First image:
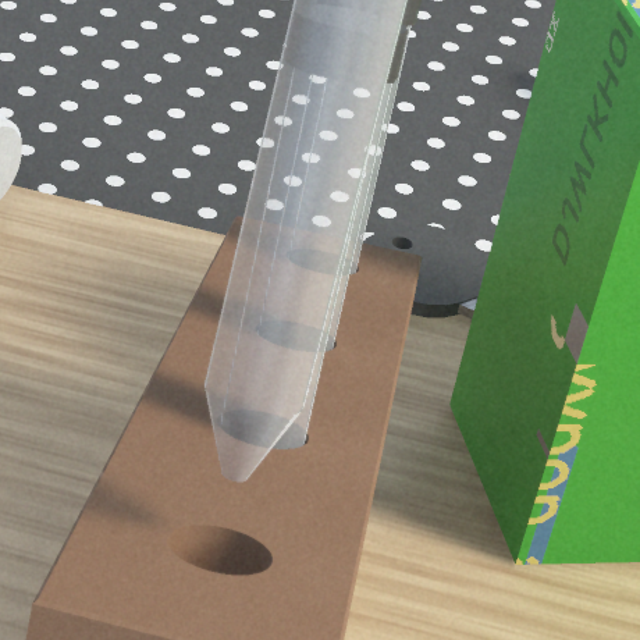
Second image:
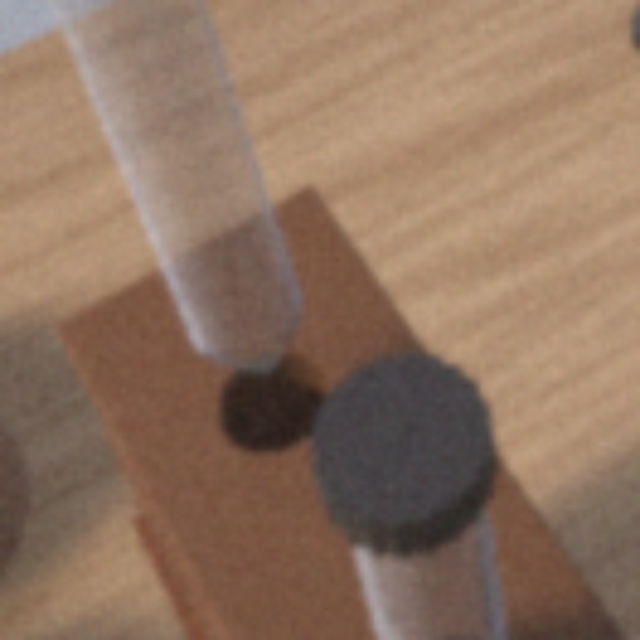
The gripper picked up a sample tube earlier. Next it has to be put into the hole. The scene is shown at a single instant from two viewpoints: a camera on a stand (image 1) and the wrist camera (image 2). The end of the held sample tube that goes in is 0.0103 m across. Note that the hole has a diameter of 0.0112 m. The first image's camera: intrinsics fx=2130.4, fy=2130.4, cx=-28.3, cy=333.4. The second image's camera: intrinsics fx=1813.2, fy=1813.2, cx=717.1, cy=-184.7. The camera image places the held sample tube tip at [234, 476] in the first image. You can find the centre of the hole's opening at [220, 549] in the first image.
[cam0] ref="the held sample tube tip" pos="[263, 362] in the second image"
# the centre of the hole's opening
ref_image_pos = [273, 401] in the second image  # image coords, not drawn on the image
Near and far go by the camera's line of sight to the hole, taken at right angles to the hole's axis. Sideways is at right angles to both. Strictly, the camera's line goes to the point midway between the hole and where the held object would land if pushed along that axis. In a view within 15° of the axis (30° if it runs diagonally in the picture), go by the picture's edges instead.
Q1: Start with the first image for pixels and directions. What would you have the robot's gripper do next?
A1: It's lined up and straight, so guide it straight in.
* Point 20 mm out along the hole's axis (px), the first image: [257, 374]
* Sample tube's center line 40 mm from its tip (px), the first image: [324, 106]
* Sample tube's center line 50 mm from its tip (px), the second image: [148, 50]
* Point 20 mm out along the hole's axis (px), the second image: [241, 297]
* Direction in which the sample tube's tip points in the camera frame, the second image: [0.00, 0.70, 0.71]
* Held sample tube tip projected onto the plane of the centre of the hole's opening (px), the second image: [276, 403]
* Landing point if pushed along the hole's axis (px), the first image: [219, 548]
